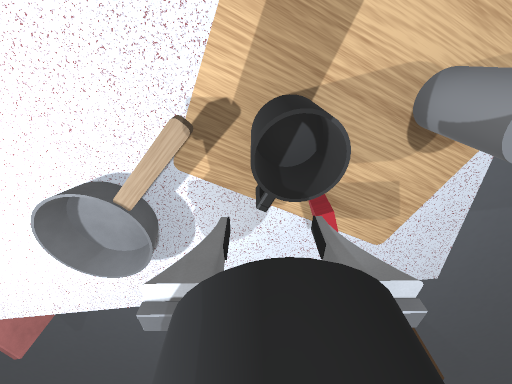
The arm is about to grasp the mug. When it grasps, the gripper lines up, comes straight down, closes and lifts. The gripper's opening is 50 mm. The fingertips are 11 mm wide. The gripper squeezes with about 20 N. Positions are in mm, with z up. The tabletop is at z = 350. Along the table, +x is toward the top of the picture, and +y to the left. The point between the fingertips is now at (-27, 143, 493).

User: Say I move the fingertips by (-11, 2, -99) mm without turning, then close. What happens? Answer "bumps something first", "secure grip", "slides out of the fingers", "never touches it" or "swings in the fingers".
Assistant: secure grip

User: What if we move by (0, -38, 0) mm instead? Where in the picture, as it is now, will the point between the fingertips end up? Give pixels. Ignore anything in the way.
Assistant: (332, 222)

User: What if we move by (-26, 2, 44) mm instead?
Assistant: (270, 318)

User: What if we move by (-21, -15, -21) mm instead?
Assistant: (288, 226)

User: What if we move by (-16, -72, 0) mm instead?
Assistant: (380, 241)

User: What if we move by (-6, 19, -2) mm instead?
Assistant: (240, 228)

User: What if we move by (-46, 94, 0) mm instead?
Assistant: (137, 274)

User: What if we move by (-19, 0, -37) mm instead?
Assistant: (266, 212)
